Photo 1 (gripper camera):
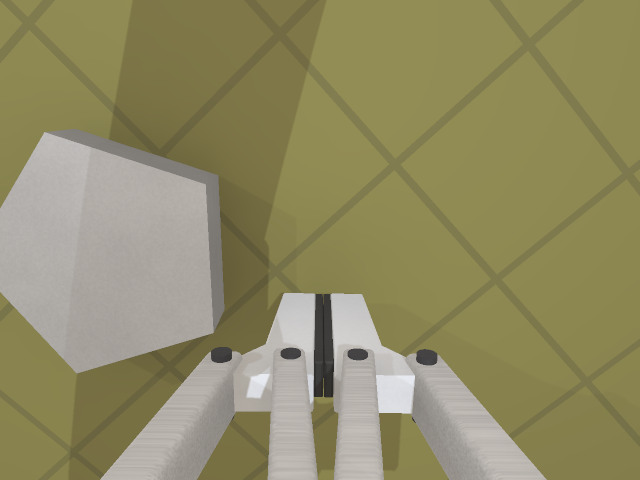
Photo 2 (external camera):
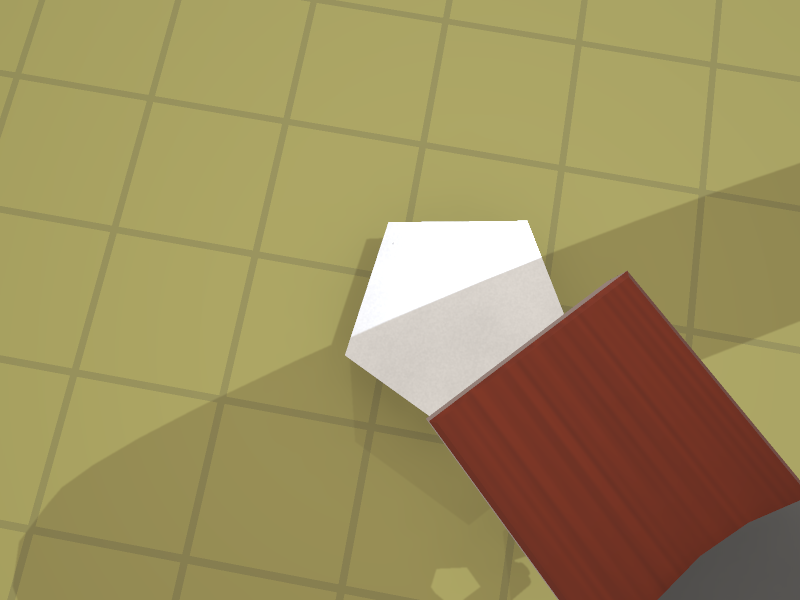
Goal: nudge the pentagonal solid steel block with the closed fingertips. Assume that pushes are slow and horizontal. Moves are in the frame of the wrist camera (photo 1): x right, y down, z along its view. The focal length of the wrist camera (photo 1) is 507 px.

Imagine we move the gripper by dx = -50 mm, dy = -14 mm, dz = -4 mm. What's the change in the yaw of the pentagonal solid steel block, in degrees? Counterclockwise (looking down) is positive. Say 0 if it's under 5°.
0
